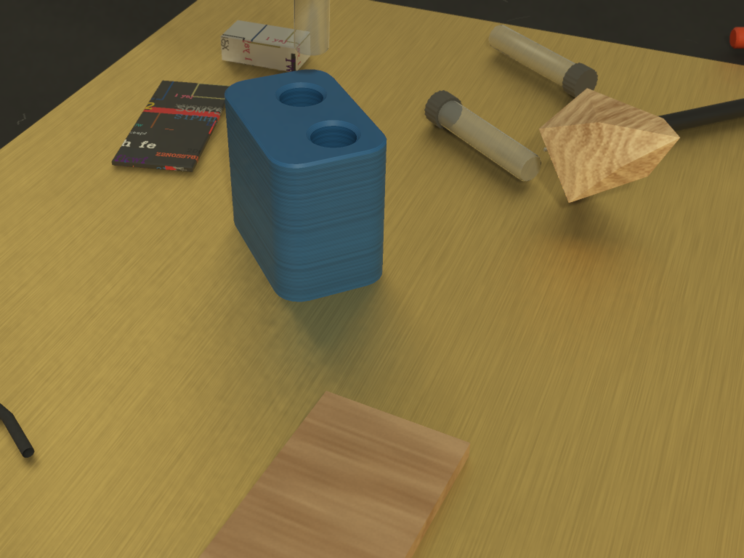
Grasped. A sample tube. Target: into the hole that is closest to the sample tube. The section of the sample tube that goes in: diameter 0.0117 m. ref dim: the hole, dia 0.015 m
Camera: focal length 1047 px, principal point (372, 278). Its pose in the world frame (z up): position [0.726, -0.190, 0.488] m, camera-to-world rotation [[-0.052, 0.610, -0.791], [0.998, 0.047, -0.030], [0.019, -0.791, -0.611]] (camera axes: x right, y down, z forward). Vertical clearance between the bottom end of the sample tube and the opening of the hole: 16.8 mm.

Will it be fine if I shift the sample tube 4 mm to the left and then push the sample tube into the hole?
Yes. It's already straight, so go ahead.
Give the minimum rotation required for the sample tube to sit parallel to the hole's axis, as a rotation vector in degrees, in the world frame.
[1, 1, 0]
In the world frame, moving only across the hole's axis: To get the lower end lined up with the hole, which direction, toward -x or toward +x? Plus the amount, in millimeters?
0 mm
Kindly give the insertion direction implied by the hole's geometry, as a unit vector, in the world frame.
[0.00, 0.00, -1.00]
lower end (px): (311, 48)
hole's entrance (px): (301, 94)
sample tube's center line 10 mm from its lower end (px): (311, 20)
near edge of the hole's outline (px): (301, 104)
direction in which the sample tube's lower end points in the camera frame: [-0.04, 0.80, 0.60]
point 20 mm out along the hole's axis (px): (299, 39)
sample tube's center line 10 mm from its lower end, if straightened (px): (311, 20)
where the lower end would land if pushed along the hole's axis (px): (312, 94)
